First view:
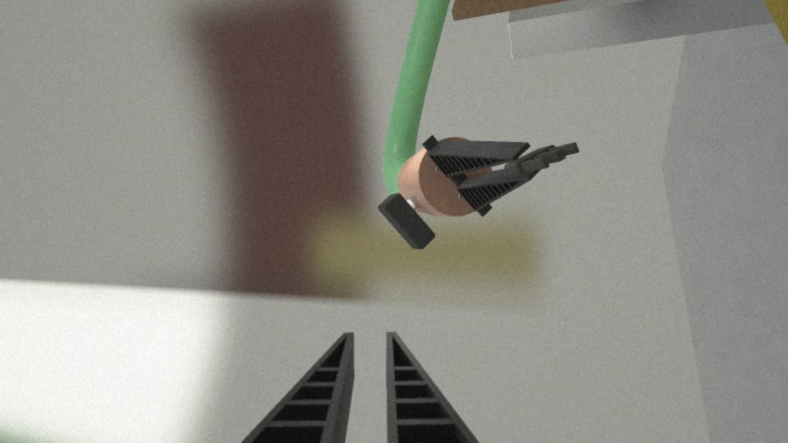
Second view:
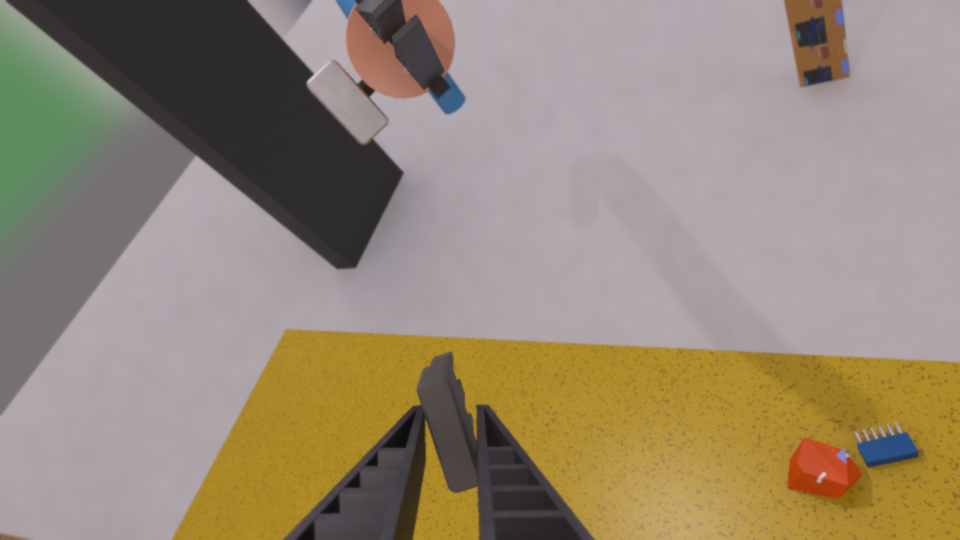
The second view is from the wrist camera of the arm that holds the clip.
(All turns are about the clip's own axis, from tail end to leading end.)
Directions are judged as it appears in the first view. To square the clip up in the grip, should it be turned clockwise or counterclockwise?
Counterclockwise
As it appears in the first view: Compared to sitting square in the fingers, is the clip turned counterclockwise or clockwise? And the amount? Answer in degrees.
Clockwise, 17°
